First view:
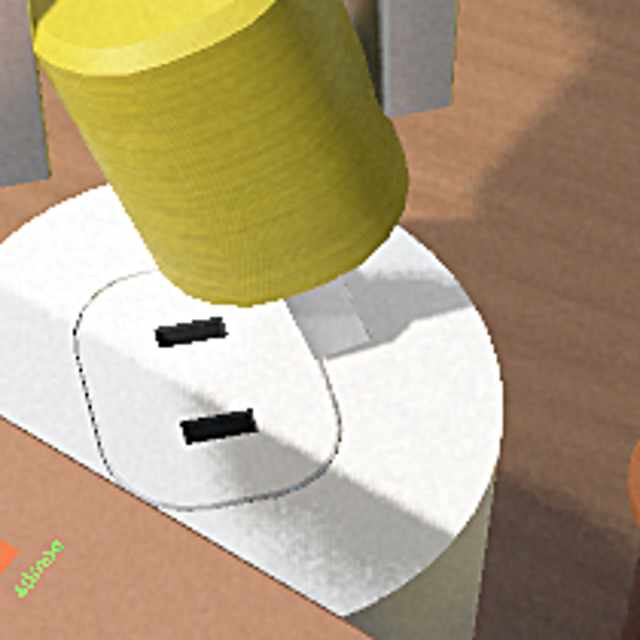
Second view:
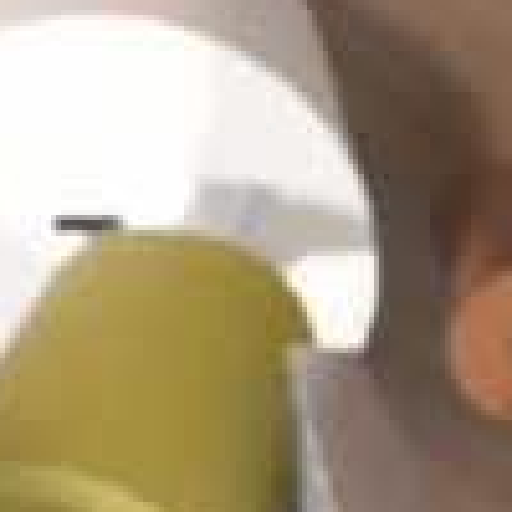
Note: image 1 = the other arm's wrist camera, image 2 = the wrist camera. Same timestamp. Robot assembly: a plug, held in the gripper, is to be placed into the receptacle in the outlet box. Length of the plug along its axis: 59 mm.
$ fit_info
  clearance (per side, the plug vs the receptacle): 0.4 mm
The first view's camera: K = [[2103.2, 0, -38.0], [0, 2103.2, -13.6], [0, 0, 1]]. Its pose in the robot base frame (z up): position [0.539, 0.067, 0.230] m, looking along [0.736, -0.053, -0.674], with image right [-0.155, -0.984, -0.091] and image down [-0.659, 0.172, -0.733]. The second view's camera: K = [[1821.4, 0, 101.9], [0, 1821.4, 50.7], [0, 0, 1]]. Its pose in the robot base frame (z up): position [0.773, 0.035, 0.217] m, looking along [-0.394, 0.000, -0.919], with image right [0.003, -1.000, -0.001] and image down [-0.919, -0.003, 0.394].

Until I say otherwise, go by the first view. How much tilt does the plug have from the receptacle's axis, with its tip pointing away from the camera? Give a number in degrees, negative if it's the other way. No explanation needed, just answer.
6
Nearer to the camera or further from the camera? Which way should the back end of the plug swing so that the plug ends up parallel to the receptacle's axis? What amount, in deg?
further, 6°
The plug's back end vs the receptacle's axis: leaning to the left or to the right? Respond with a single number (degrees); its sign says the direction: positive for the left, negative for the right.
16
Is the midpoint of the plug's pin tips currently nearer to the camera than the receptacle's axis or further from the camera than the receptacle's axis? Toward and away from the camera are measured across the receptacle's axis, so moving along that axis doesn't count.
further
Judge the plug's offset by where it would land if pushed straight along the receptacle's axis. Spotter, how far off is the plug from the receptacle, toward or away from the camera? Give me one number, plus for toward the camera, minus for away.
-9.2 mm
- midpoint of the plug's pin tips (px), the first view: (324, 300)
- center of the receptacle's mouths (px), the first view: (204, 378)
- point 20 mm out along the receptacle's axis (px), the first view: (201, 257)
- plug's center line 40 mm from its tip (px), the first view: (214, 76)
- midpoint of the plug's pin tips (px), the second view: (227, 242)
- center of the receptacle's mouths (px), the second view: (88, 275)
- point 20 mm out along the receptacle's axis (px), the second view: (87, 378)
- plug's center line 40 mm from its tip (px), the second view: (116, 465)
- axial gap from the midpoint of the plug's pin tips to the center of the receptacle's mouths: 2.4 mm
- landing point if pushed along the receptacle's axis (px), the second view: (226, 231)
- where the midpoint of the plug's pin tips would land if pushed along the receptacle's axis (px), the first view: (323, 314)
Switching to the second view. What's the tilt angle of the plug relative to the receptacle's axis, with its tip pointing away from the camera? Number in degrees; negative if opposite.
0
